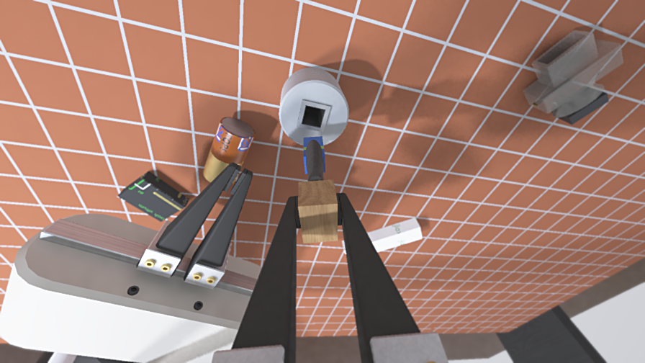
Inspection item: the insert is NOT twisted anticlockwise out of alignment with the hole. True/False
False

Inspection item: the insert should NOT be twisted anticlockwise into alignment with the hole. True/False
True

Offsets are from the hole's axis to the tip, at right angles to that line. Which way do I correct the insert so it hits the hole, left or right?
right

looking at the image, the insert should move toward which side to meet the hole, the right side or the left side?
the right side

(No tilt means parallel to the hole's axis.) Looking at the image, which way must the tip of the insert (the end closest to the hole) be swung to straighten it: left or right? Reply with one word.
left

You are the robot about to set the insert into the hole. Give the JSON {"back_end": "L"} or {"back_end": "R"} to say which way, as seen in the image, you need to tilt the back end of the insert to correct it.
{"back_end": "R"}

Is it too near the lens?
No

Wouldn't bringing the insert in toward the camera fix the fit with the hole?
Yes
